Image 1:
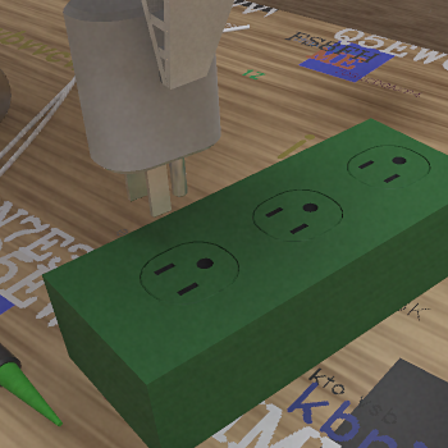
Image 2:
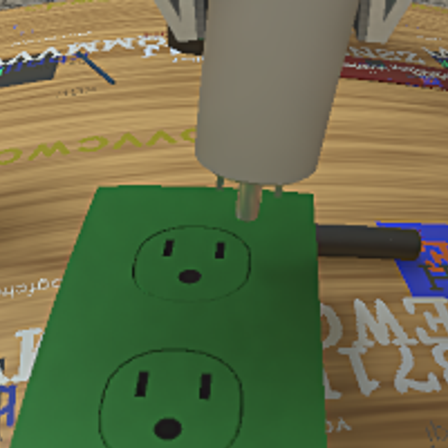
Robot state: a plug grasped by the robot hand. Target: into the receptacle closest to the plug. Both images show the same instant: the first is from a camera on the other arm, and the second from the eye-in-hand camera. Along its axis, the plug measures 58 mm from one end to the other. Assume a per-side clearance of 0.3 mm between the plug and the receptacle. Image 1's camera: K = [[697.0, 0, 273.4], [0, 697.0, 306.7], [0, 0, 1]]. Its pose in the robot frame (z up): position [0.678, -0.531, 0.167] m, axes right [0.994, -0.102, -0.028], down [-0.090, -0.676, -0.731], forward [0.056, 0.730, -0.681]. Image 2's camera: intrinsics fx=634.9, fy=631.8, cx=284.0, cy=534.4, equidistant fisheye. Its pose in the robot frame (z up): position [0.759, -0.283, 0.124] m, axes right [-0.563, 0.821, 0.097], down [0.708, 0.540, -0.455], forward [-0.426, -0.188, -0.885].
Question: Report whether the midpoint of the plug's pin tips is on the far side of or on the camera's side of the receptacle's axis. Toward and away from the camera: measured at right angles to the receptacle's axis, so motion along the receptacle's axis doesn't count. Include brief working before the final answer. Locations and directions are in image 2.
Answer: Image 2: bottom at [247, 200], receptacle at [192, 261]
Image 1: bottom at [164, 200], receptacle at [189, 271]
Let g be the gap along the axis, d the offset away from image 2's camera, and s the offset to the right in image 2
s ≈ 12.1 mm
In image 2 it looks 13.6 mm out along the axis: 0.79 g + 0.62 d - 0.03 s = 13.6
In image 1 it looks 22.5 mm out along the axis: 0.77 g - 0.35 d + 0.53 s = 22.5
Solving: g = 19.7 mm, d = -2.6 mm
=> Camera's side
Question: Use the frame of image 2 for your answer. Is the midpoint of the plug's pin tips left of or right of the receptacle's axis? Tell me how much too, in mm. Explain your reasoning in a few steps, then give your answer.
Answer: Bottom at [247, 200], receptacle at [192, 261]
Gap along the axis ≈ 19.7 mm
Pushed straight in, it lands at [242, 268]
Its miss has a component of 50.8 px right
Scale that way ≈ 4.22 px/mm
Offset = 50.8 / 4.22 = 12.0 mm
=> Right, 12.0 mm
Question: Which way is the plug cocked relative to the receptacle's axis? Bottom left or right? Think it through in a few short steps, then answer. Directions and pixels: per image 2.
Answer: Bottom at [247, 200]
30 mm back along its center line: [266, 80]
If it were straight, that would be at [257, 76]
The difference has a component of 9.2 px right
At about 5.39 px/mm, that's 9.2 / 5.39 = 1.7 mm
Its top leans asin(1.7 / 30) = 3° that way, so its bottom points left
=> Left
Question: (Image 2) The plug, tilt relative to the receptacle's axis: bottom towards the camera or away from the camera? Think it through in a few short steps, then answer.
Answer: If it were straight, the plug would be seen about 57° from end-on
It's seen about 54° from end-on
Its top leans 57 - 54 = 3° towards the camera, so its bottom points away from the camera
=> Away
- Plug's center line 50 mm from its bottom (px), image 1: [142, 29]
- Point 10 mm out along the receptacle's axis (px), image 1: [186, 246]
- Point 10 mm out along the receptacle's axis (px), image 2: [192, 228]
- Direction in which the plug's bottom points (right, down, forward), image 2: [-0.16, 0.39, 0.91]
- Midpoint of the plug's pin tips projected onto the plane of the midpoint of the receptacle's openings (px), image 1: [172, 251]
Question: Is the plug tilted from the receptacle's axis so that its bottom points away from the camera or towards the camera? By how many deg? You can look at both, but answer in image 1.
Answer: Towards, 5°
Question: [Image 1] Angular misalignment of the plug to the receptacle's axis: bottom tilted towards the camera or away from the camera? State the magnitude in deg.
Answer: Towards, 5°
